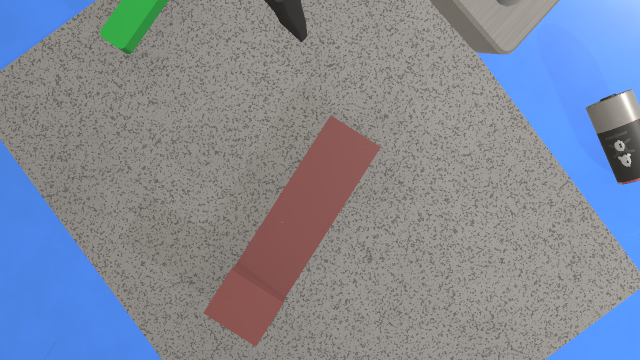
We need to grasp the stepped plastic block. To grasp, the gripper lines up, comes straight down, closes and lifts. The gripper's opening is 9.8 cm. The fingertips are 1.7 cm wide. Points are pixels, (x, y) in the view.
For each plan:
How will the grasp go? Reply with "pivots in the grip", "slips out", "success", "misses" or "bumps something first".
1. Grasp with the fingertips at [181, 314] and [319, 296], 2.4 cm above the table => success
